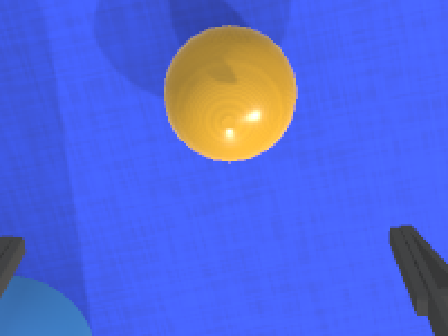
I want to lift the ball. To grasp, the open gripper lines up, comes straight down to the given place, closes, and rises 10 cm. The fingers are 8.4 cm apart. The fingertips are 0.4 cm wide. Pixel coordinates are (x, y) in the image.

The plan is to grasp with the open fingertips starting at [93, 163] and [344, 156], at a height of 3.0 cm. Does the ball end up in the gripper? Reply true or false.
false
